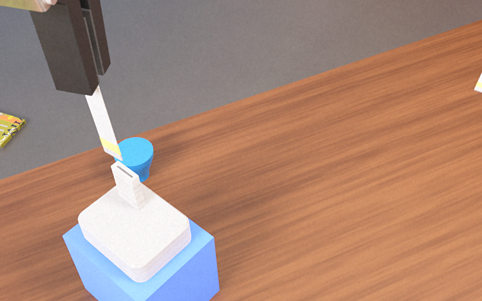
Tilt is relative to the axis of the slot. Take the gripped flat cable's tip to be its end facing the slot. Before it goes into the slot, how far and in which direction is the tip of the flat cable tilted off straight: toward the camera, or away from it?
2° away from the camera

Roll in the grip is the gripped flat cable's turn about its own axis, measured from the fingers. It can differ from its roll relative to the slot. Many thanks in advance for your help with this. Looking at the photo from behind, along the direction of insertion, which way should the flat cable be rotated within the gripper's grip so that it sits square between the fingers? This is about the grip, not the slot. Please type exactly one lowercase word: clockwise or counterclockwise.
counterclockwise

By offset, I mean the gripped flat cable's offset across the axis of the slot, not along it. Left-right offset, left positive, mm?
2.9 mm

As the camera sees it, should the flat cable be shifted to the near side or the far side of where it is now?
the near side

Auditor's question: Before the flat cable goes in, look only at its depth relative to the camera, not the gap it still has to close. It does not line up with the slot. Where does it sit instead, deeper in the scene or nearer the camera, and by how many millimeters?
Deeper in the scene, 4.8 mm

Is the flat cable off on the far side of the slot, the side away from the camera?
Yes

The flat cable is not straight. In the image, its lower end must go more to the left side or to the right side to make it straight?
left

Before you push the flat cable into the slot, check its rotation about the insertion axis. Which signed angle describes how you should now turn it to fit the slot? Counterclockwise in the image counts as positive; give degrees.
-7°
